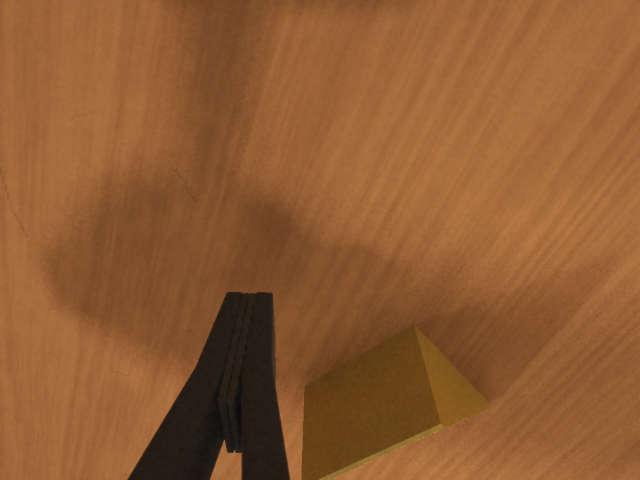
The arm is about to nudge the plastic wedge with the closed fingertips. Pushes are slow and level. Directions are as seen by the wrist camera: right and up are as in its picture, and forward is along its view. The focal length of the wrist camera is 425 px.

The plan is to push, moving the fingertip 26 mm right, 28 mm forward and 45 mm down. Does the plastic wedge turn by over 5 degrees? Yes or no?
Yes
